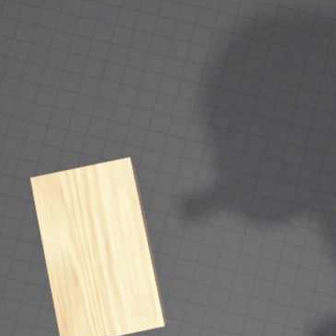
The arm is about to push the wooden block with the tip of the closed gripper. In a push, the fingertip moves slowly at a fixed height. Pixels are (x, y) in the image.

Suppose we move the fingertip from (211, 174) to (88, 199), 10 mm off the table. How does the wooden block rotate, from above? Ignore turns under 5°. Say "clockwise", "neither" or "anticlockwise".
anticlockwise

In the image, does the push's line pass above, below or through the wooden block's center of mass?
Above it

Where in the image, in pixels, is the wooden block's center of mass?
(101, 253)

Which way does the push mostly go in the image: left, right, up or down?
left
